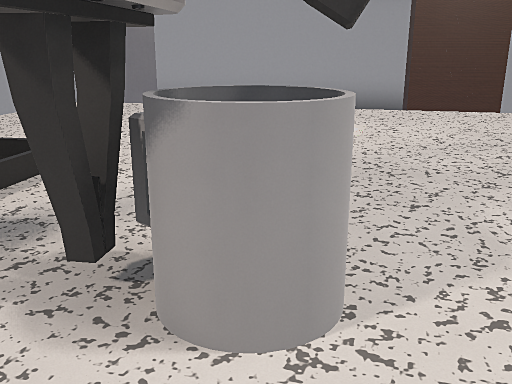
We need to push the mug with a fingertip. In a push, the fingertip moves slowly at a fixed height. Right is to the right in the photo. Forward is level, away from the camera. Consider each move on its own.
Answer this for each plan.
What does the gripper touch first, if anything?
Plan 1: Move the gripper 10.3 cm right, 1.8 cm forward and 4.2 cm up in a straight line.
The mug
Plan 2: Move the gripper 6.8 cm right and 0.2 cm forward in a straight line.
The mug
